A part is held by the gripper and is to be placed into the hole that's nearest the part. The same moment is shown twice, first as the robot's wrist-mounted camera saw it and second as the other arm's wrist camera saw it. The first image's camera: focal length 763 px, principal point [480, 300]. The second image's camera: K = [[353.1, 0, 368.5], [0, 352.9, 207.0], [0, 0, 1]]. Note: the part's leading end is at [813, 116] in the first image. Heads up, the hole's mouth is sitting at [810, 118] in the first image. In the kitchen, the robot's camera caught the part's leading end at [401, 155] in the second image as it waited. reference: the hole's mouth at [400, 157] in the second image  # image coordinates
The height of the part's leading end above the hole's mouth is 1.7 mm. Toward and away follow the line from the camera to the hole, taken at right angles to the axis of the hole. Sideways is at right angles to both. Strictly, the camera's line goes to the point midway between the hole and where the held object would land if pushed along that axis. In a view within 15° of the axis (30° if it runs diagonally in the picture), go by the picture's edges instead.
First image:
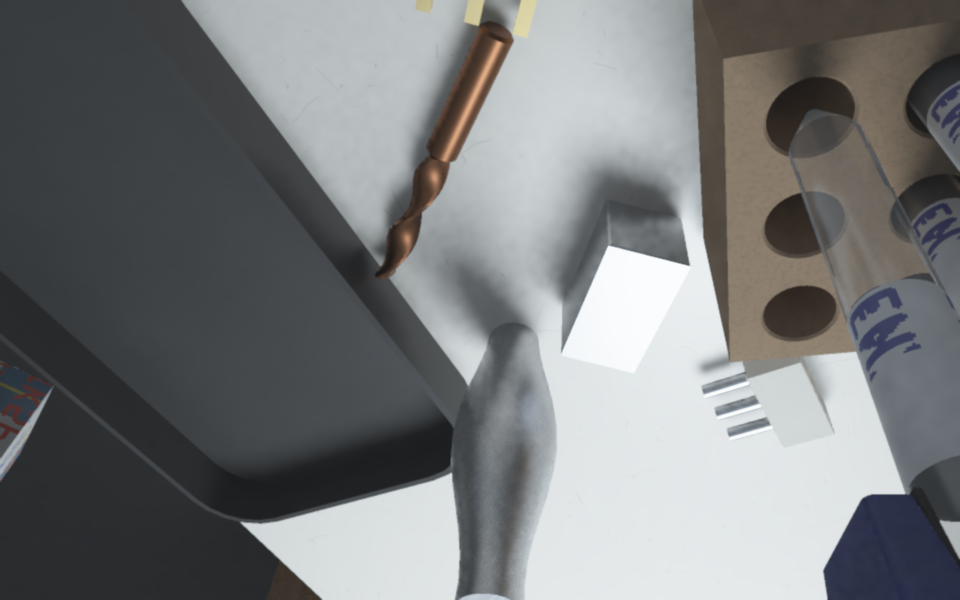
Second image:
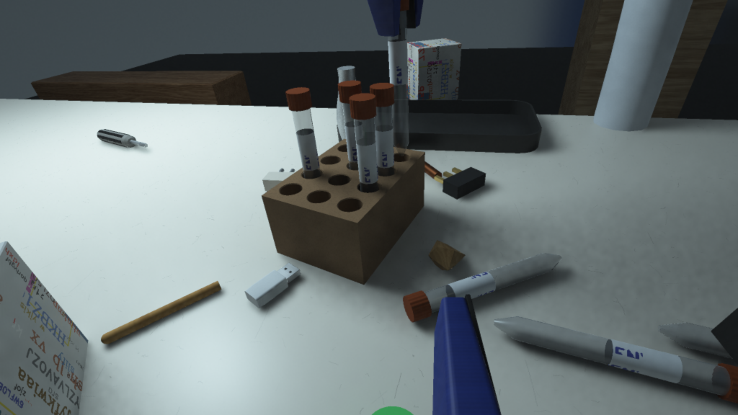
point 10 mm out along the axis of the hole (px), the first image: [823, 143]
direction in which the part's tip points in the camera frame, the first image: [0.12, -0.66, 0.74]
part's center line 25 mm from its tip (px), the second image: [400, 124]
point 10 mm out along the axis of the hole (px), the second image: [399, 145]
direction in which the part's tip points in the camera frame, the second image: [0.08, 0.85, 0.52]
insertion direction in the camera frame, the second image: [0.07, 0.83, 0.55]
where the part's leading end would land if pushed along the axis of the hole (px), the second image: [401, 157]
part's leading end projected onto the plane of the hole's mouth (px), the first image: [811, 112]
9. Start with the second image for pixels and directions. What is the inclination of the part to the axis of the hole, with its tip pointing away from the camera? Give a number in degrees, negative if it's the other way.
-2
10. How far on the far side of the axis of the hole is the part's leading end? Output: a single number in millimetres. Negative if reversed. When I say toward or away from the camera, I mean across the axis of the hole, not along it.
-0.6
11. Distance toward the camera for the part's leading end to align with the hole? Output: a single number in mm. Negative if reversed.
-0.6
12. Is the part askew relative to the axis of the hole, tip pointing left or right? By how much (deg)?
1° right
